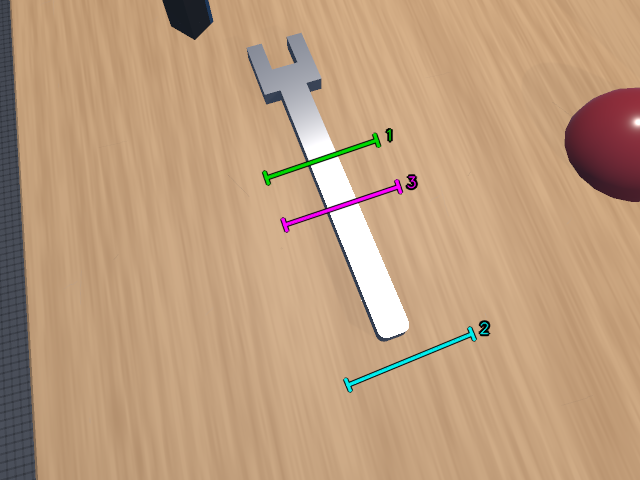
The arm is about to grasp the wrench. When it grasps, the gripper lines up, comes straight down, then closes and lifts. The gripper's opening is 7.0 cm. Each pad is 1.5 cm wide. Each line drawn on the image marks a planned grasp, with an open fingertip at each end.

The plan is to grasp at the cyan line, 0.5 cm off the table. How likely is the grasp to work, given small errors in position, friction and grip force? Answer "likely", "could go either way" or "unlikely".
unlikely
